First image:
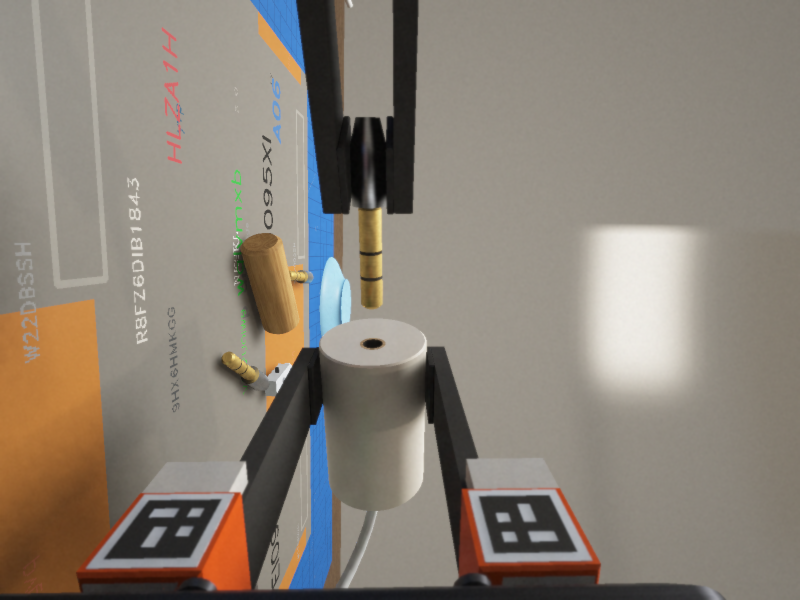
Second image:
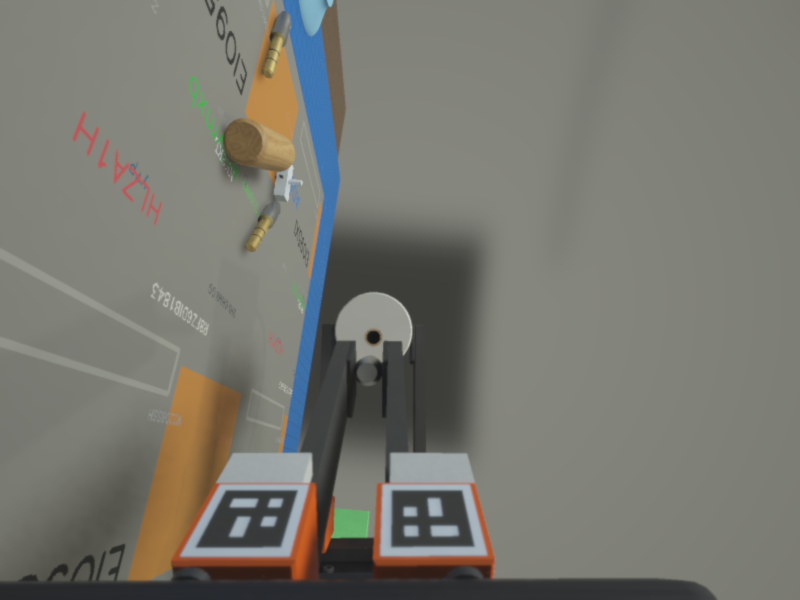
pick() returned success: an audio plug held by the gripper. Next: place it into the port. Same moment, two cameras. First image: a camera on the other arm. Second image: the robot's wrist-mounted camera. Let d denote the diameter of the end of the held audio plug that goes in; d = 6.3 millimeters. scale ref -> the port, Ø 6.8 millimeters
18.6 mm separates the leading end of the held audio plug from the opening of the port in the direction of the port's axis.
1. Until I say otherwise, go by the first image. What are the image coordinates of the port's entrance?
(372, 343)
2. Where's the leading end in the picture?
(371, 306)
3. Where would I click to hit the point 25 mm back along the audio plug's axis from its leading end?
(370, 223)
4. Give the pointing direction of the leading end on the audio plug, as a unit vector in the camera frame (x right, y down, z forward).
[0.00, 0.93, 0.36]
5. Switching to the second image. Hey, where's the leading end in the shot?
(373, 364)
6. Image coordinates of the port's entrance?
(373, 337)
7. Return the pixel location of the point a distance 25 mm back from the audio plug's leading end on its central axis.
(370, 368)
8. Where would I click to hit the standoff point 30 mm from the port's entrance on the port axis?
(370, 336)
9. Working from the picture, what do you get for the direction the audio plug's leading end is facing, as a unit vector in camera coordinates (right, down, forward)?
[-0.03, 0.10, 0.99]
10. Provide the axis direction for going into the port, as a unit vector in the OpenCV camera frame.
[-0.03, 0.09, 1.00]
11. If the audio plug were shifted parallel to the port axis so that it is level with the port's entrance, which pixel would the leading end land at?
(374, 362)
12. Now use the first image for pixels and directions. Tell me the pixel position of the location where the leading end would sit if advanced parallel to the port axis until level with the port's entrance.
(373, 361)
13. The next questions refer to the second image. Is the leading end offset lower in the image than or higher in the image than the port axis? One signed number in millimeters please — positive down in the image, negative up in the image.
12.1
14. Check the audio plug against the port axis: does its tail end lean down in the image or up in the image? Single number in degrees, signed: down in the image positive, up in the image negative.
-0.3
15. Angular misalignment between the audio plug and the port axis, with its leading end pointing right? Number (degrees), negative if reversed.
-0.1
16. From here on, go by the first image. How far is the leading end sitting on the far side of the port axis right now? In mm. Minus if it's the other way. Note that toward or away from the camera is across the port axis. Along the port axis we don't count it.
-12.1
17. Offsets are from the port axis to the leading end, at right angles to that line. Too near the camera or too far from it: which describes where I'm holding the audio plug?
Too near the camera.
